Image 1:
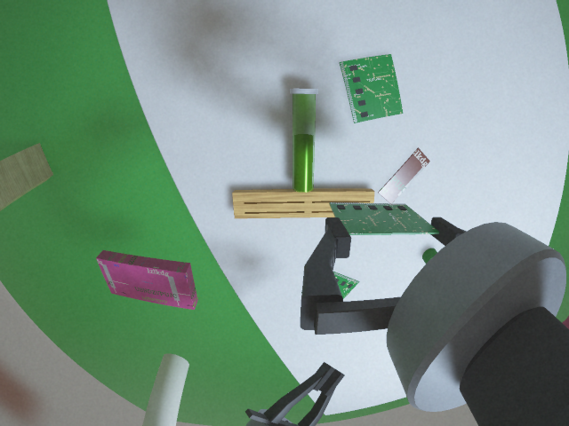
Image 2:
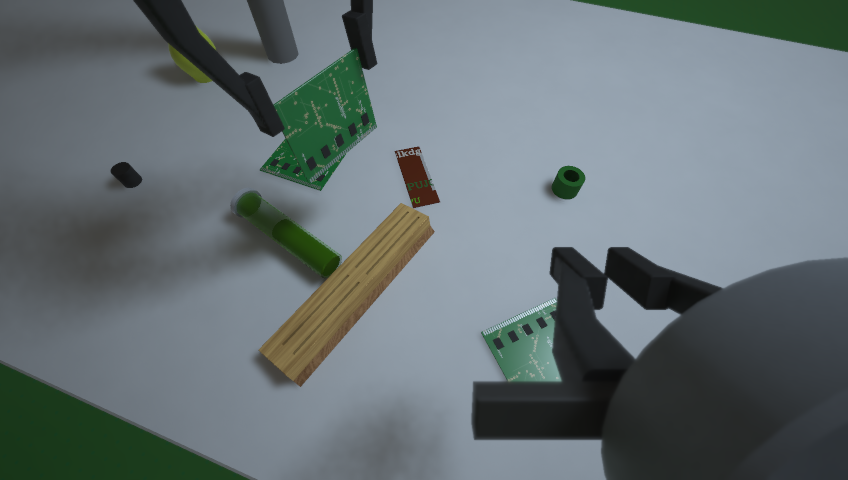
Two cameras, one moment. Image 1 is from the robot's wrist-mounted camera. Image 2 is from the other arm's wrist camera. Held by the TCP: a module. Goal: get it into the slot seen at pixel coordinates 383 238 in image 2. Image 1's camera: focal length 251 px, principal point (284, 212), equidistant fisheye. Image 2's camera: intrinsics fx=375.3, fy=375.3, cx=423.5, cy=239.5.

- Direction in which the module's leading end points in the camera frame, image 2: [0.11, 0.58, 0.81]
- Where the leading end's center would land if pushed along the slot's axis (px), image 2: (370, 223)
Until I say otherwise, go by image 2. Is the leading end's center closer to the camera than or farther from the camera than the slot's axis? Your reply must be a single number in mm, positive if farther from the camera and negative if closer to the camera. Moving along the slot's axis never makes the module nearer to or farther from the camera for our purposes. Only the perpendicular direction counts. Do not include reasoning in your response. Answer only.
22.4
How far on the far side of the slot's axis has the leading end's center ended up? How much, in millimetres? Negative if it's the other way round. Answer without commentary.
22.4
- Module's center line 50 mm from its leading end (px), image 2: (323, 96)
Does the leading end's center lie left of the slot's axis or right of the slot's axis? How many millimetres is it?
Left, 6.7 mm
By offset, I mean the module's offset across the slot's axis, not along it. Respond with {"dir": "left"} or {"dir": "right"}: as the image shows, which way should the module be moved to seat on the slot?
{"dir": "right"}
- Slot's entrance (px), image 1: (341, 201)
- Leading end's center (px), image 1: (368, 203)
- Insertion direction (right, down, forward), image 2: [0.12, 0.60, 0.79]
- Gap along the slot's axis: 83.4 mm
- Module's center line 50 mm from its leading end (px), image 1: (388, 225)
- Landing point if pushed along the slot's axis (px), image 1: (347, 184)
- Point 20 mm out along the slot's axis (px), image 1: (345, 206)
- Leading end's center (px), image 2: (344, 154)
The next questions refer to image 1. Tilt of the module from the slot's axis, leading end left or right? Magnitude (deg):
Right, 1°
